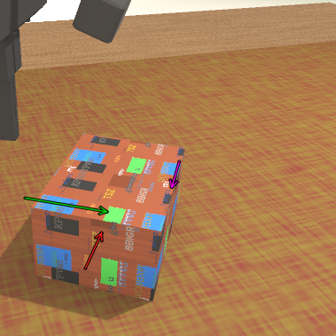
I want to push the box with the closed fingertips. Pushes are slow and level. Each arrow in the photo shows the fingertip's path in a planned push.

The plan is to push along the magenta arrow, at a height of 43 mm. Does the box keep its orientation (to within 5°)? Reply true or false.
false
